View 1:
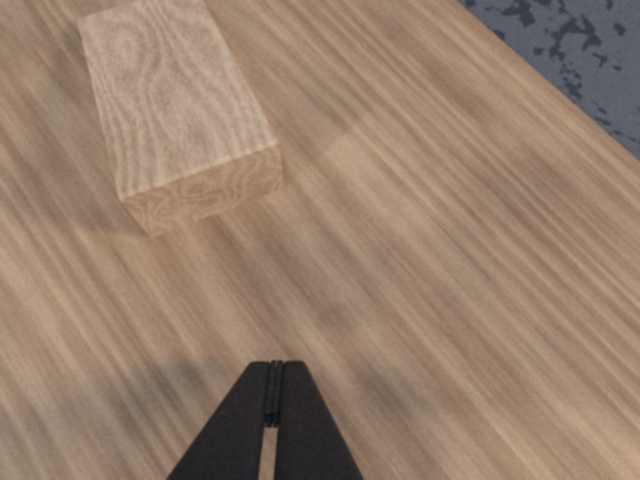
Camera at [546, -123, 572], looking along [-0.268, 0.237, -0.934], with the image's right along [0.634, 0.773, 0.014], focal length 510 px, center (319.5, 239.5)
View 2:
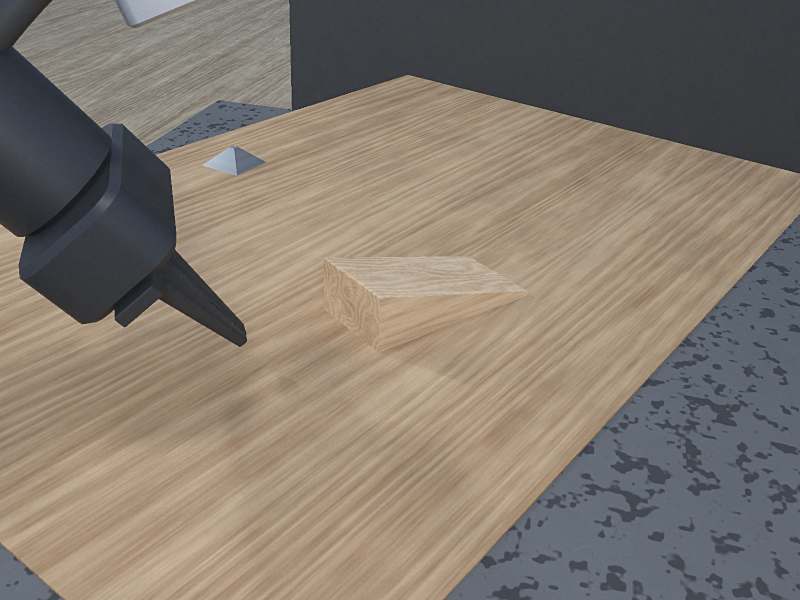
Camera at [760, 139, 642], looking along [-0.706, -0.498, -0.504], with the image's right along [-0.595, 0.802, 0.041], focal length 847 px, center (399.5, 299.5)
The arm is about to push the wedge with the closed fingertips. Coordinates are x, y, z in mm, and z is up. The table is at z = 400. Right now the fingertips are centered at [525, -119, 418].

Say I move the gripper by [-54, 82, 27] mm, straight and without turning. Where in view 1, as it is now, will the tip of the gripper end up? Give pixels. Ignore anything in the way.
[373, 47]

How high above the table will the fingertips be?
45 mm

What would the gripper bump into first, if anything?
Nothing

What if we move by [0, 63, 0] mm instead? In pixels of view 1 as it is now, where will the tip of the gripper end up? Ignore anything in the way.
[432, 240]

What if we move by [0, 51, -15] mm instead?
[397, 276]

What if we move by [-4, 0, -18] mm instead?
[273, 364]

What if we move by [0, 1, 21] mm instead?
[275, 353]
